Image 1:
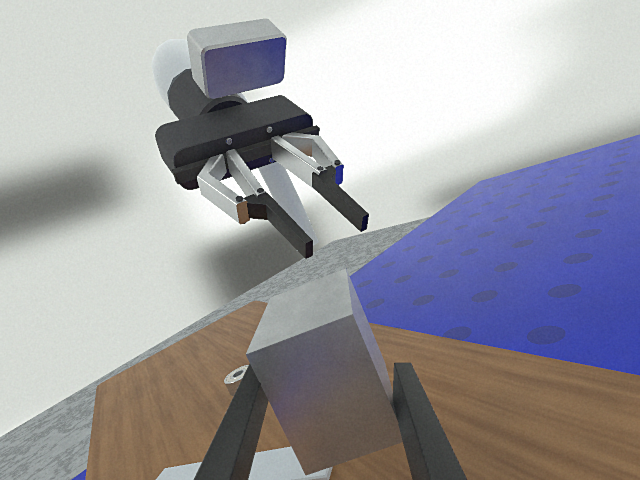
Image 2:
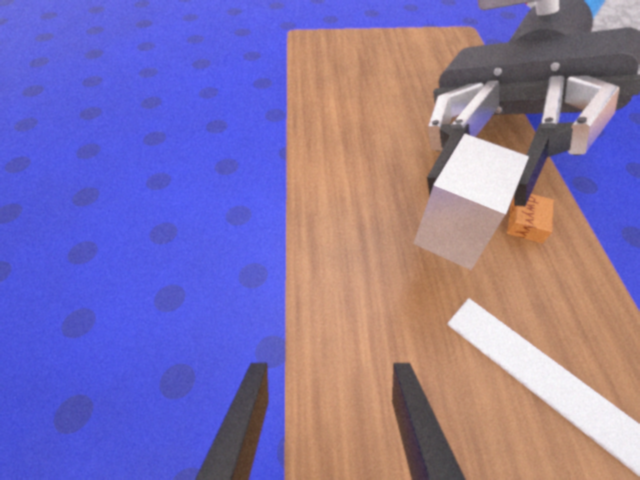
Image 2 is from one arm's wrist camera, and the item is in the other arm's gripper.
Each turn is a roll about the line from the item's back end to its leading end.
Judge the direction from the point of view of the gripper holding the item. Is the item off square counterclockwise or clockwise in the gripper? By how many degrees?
22.1° counterclockwise
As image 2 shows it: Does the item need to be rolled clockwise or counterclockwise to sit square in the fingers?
counterclockwise
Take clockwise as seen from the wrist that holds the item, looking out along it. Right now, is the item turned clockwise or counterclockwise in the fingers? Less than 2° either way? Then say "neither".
counterclockwise
